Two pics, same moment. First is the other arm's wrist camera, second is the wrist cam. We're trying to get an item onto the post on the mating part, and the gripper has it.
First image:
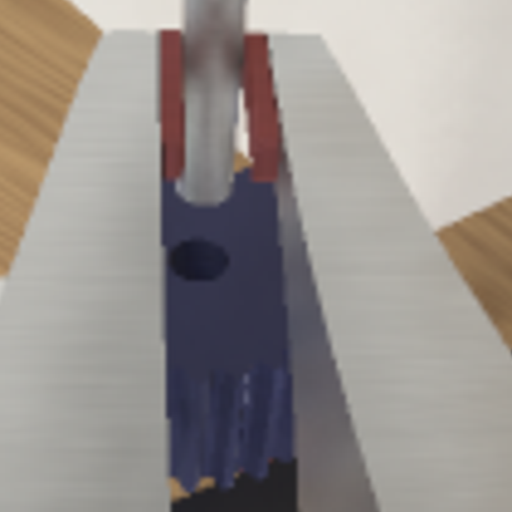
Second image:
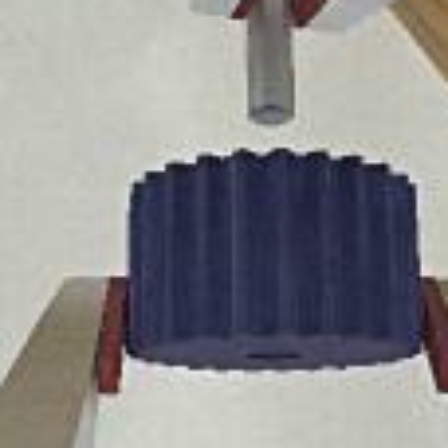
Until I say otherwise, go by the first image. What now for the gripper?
It's lined up and straight, so guide it straight on.
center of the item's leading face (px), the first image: [198, 260]
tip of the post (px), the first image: [203, 189]
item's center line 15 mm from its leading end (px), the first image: [191, 356]
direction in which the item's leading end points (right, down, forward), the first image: [0.01, -0.83, -0.56]
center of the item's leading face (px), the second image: [272, 196]
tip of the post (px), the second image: [271, 118]
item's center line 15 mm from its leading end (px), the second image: [274, 328]
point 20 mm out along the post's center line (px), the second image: [274, 288]
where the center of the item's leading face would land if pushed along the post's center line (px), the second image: [271, 118]
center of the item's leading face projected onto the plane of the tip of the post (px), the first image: [203, 189]
